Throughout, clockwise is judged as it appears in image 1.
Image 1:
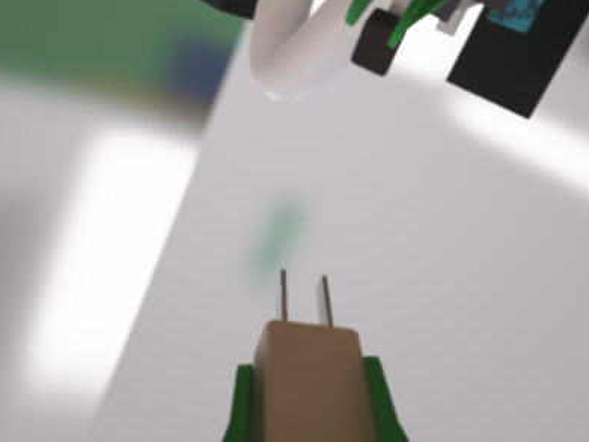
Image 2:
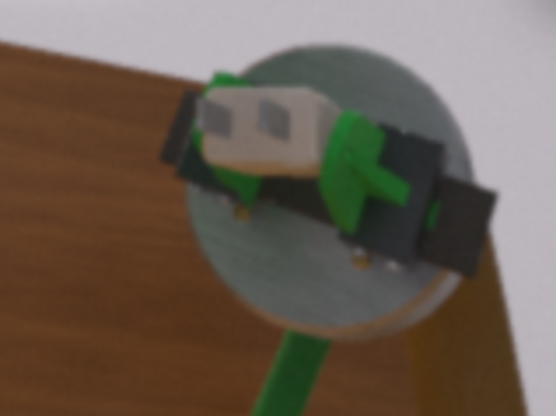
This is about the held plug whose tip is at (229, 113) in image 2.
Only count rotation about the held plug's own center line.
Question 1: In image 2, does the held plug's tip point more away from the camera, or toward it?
toward
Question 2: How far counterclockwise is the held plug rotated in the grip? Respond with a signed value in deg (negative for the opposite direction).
-17
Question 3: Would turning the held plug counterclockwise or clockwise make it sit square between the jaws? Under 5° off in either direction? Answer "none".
counterclockwise
